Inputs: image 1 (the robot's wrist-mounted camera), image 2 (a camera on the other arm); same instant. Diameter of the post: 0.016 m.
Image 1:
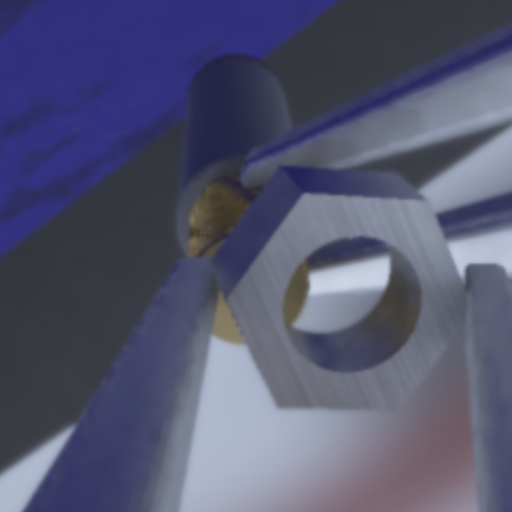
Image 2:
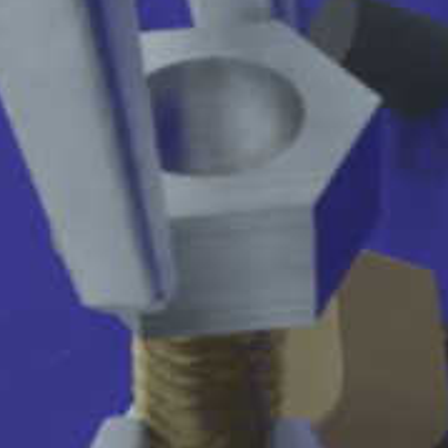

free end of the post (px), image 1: (248, 289)
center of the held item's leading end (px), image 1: (325, 269)
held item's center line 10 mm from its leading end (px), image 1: (345, 295)
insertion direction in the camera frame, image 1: [-0.08, -0.23, 0.97]
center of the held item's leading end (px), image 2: (217, 235)
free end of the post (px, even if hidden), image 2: (211, 217)
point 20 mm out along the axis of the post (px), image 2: (212, 27)
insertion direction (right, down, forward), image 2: [-0.01, 0.83, 0.56]
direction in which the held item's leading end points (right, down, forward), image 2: [0.05, 0.73, 0.68]
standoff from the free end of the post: 4.5 mm
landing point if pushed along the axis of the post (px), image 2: (217, 277)
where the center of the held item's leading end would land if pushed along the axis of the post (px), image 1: (323, 258)

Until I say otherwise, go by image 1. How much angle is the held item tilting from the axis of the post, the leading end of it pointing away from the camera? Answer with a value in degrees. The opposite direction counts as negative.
-2

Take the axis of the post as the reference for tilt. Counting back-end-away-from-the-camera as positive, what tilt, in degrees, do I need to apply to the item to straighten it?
-2 degrees

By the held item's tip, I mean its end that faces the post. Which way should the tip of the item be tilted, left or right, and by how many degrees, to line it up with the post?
Right, 9 degrees

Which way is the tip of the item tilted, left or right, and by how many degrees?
Left, 9 degrees

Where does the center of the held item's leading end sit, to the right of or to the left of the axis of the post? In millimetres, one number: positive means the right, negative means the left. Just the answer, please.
9.9

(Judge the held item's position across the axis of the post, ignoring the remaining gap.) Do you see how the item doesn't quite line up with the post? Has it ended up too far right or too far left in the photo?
It's ended up too far right.

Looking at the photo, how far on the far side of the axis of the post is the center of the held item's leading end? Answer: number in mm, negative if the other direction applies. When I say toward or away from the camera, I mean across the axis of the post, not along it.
-2.6

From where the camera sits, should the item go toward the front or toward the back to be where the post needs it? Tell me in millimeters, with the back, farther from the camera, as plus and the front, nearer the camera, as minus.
+2.6 mm
